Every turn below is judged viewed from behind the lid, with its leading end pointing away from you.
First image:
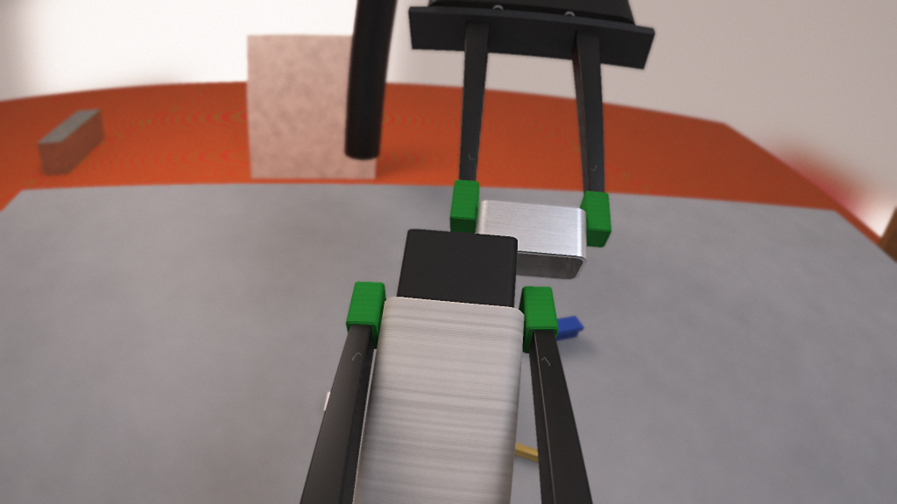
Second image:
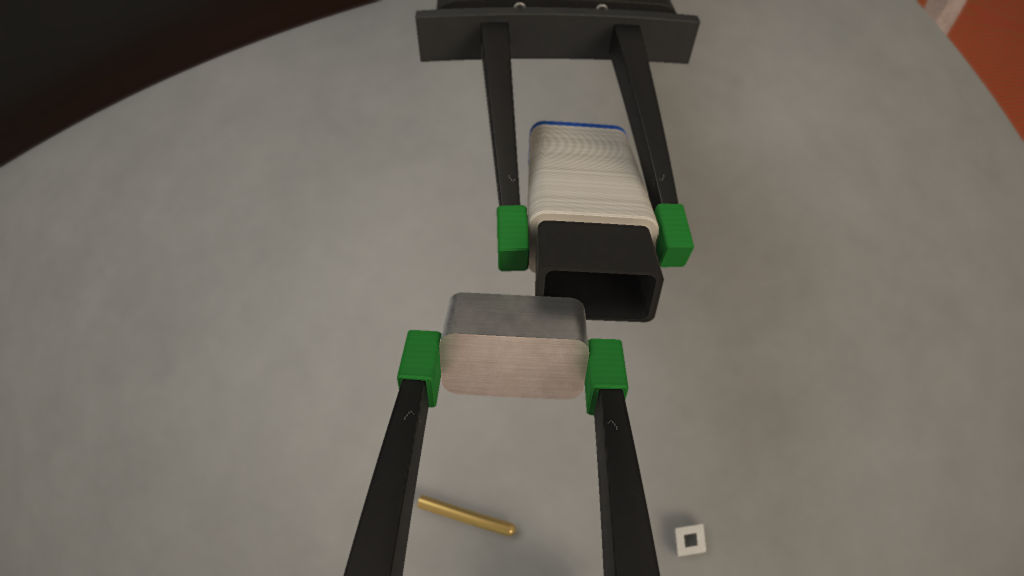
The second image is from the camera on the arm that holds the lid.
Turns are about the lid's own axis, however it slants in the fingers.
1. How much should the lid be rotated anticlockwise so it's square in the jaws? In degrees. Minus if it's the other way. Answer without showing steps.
0
